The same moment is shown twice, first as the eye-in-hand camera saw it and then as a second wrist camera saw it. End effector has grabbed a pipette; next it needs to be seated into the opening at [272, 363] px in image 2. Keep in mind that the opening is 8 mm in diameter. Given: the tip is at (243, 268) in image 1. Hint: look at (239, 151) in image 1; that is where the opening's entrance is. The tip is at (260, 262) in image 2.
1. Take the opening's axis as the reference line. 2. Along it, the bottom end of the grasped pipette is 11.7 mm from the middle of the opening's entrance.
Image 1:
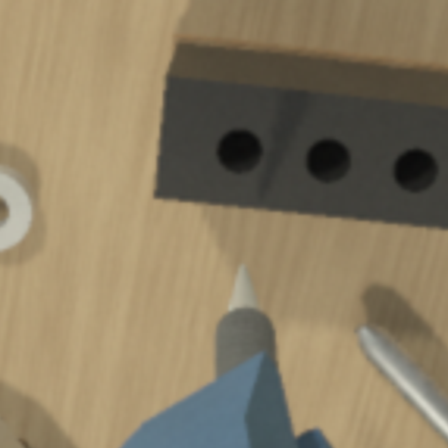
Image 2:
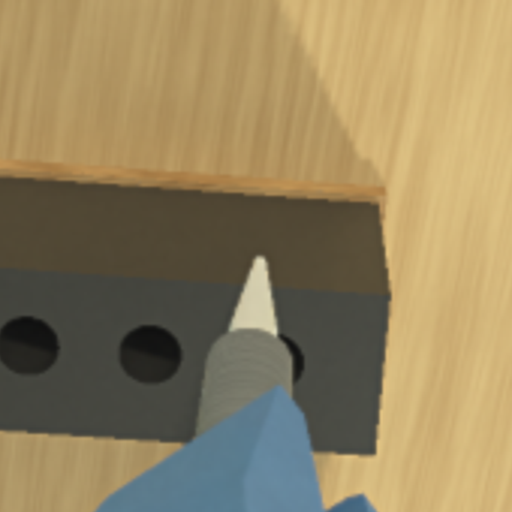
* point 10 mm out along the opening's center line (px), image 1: (239, 165)
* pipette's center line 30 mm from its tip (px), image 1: (245, 331)
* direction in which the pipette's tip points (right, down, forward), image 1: [-0.03, -0.33, 0.95]
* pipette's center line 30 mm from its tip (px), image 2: (250, 362)
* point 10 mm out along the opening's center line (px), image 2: (271, 394)
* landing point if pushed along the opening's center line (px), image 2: (261, 230)
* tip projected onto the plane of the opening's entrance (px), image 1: (243, 247)
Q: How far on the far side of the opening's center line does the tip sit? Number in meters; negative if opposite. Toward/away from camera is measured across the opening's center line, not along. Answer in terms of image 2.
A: -0.0173
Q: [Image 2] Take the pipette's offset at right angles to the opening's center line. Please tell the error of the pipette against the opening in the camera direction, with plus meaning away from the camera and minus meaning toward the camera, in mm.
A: -17.3 mm
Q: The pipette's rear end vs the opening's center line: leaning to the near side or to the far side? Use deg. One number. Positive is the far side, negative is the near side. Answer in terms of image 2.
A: 1
